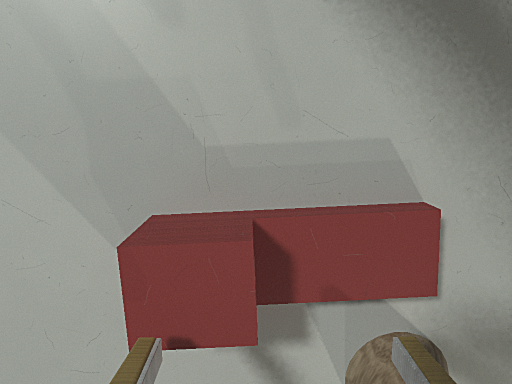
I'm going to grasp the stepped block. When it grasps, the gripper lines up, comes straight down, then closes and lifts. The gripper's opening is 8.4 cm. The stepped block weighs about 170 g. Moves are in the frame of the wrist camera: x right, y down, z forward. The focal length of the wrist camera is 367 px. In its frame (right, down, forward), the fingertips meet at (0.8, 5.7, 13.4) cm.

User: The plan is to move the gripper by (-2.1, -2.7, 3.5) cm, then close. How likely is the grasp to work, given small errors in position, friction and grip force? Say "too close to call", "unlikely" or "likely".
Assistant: likely

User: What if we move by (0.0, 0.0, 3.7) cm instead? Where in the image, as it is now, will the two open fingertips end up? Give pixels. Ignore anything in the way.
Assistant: (182, 314) and (362, 313)

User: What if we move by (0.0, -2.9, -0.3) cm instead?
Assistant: (159, 272) and (395, 271)

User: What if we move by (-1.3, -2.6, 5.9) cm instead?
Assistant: (166, 250) and (326, 250)

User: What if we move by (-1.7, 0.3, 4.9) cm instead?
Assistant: (152, 313) and (321, 313)
